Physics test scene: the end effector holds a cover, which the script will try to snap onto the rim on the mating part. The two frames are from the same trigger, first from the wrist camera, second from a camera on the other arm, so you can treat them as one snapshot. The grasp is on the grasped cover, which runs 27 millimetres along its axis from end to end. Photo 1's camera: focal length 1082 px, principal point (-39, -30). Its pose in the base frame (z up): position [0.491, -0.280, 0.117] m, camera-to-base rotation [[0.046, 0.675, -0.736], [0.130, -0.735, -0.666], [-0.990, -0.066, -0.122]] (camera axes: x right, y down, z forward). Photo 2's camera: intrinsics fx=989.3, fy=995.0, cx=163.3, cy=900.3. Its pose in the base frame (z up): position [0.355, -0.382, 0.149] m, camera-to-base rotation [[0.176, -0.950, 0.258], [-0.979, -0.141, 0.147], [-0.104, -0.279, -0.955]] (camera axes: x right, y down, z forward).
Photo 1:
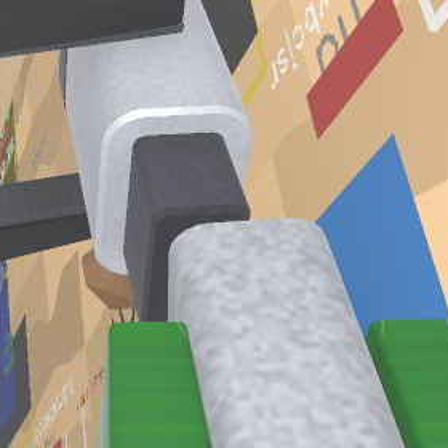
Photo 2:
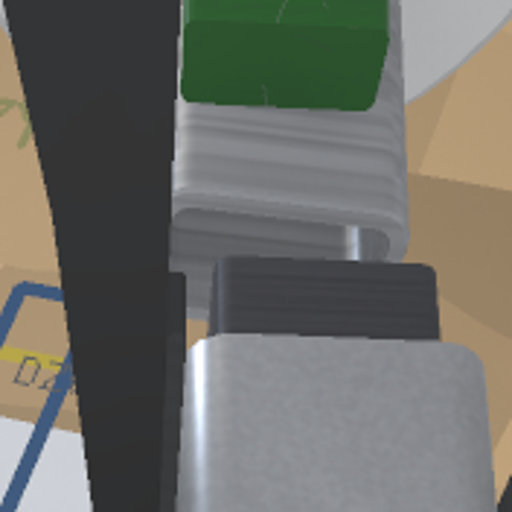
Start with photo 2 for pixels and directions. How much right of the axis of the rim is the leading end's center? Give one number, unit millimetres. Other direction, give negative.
-4.0
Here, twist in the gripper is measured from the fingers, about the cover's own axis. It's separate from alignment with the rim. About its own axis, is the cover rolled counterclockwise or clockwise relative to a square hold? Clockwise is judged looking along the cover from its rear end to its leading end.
counterclockwise
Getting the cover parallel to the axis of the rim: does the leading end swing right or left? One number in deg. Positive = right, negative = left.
1
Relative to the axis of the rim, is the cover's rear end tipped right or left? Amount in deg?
1° right
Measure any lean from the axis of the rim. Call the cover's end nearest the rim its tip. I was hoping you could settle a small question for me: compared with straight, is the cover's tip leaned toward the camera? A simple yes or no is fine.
No
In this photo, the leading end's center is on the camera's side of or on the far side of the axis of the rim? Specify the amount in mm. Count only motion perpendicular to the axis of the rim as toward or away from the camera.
2.1 mm to the far side
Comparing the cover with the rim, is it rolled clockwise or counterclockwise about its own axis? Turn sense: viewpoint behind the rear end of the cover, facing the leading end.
counterclockwise
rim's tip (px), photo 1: (193, 272)
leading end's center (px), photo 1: (241, 303)
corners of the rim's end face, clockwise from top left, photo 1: (152, 208), (252, 203), (230, 330), (138, 335)
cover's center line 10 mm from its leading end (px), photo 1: (266, 394)
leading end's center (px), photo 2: (272, 269)
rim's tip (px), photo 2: (317, 309)
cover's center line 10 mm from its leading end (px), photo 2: (272, 182)
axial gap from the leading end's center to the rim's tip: 7.2 mm
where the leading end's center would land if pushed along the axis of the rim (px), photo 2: (273, 332)
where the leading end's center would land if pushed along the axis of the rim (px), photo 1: (223, 247)
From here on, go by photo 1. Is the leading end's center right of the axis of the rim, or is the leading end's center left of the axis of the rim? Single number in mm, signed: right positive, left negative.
3.7
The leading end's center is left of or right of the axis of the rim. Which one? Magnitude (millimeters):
3.7 mm right
